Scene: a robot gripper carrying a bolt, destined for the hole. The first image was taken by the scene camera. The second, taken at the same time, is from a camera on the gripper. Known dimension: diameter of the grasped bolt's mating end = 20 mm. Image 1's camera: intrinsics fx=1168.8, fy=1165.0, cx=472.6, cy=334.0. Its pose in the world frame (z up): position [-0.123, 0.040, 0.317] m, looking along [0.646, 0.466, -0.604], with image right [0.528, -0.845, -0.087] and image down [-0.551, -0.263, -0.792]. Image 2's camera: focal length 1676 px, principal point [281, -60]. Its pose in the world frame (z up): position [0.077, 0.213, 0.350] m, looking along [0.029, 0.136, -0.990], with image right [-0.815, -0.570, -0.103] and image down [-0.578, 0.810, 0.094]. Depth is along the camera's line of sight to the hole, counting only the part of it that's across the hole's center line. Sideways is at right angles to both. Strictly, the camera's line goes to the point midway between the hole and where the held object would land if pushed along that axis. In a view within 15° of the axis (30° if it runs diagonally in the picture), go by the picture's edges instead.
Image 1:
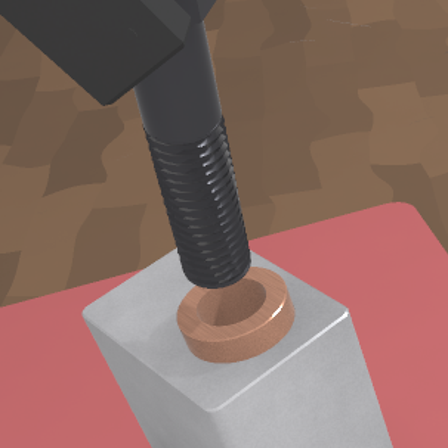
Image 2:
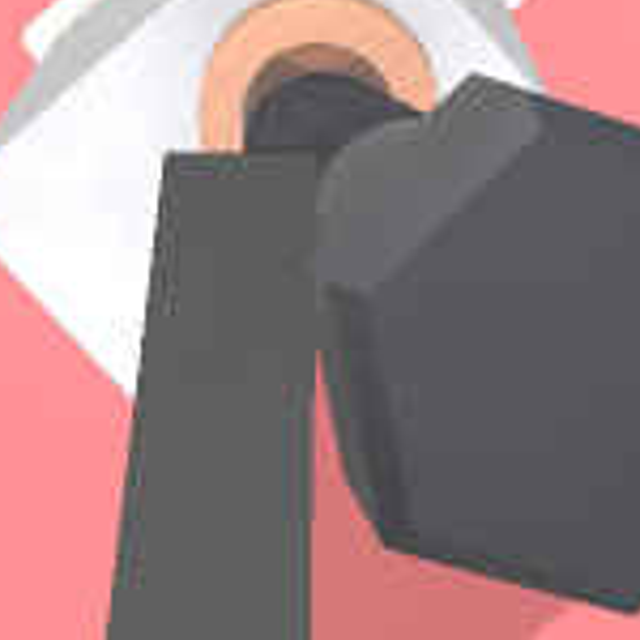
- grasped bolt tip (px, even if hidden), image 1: [217, 264]
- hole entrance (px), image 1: [231, 301]
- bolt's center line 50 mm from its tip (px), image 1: [185, 130]
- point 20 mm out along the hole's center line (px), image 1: [209, 248]
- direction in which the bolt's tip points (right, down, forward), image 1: [-0.01, 0.63, 0.78]
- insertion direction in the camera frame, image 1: [0.17, 0.73, 0.66]
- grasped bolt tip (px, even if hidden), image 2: [317, 145]
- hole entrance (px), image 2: [318, 116]
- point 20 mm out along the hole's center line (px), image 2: [317, 162]
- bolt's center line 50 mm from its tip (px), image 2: [400, 211]
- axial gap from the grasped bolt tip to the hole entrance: 14.0 mm
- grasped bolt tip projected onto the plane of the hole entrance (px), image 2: [318, 114]
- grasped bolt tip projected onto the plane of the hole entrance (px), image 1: [232, 301]

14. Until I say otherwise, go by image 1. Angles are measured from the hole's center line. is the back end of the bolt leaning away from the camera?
no

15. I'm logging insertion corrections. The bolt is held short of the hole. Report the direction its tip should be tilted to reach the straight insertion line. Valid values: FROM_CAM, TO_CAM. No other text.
TO_CAM

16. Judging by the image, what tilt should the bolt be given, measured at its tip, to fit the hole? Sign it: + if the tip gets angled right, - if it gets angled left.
6°

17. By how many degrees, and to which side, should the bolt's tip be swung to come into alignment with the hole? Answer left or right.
6 degrees, right
